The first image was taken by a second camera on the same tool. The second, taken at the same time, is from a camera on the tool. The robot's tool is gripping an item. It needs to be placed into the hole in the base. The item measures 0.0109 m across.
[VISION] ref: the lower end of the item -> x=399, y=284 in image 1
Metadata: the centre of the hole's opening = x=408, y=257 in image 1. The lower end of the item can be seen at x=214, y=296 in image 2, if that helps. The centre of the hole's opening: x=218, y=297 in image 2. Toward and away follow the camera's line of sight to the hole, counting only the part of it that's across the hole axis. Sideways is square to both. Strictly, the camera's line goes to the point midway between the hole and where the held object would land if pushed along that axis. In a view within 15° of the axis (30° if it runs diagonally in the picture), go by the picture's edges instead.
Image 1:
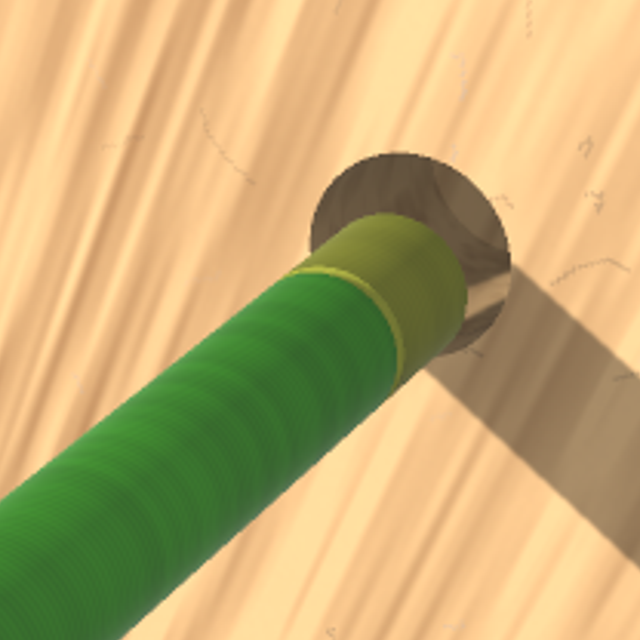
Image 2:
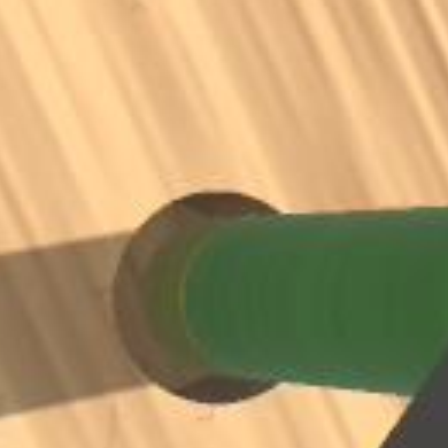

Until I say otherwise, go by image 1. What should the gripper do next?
It's lined up and straight, so push it straight in.
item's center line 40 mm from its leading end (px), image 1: x=107, y=529
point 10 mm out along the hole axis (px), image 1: x=343, y=311
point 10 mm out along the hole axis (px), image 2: x=259, y=298
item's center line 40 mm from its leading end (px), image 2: x=405, y=301
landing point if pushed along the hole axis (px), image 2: x=204, y=295
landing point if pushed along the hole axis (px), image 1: x=416, y=269
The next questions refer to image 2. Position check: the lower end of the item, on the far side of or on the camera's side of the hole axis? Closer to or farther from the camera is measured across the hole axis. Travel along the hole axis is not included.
camera's side
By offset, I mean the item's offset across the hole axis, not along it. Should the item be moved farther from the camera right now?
Yes
